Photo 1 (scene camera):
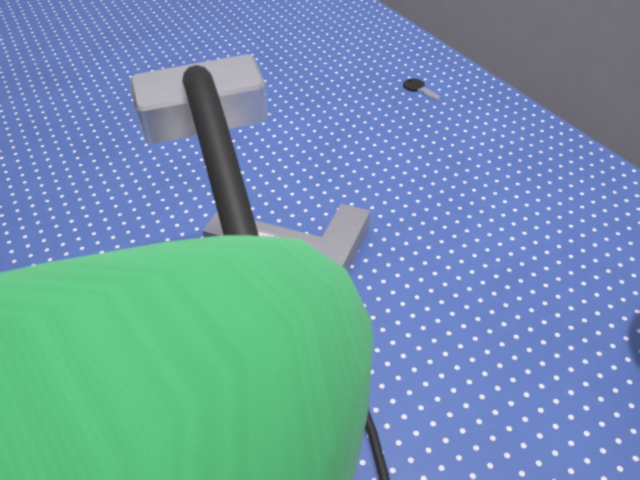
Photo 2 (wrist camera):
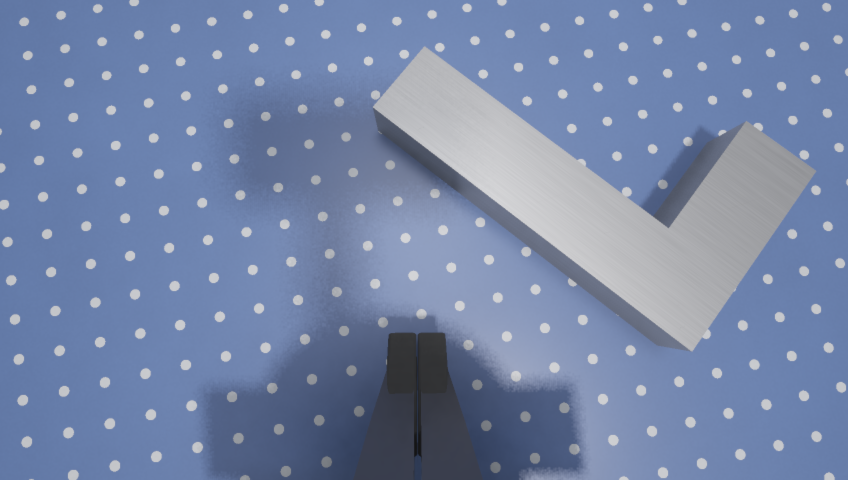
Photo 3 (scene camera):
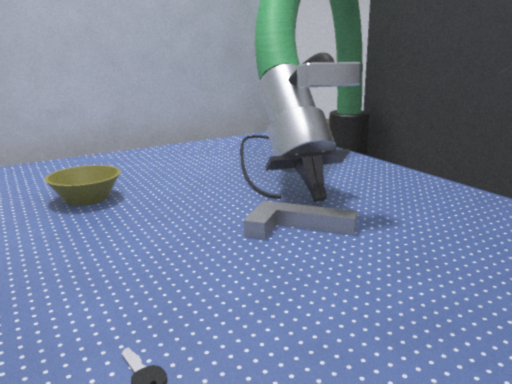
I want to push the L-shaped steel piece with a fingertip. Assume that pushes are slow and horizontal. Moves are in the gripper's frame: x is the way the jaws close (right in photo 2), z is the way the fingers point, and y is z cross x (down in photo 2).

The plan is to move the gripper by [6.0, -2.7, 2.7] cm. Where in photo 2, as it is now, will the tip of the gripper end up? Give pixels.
[633, 202]

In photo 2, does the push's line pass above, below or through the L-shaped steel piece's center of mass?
Below it

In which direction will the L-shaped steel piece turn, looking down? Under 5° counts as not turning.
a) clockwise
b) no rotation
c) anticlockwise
c
